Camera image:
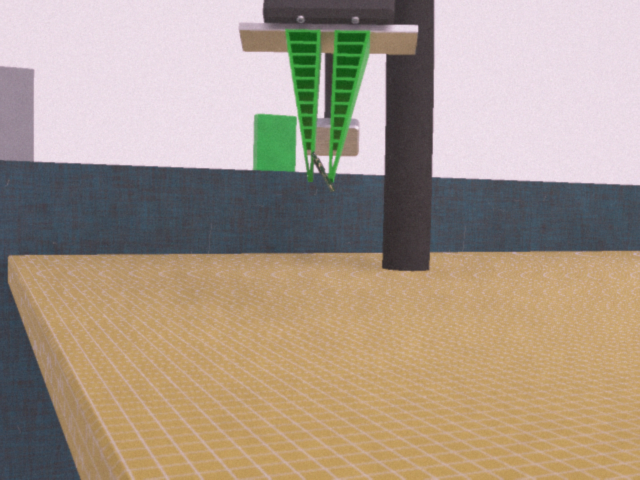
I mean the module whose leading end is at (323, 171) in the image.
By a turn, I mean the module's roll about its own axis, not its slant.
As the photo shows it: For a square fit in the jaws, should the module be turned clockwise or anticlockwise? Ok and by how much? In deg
clockwise, 30°

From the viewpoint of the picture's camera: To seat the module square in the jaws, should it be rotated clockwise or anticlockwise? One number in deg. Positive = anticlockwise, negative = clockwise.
-30

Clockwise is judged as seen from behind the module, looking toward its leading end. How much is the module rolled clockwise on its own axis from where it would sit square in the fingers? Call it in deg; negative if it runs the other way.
30
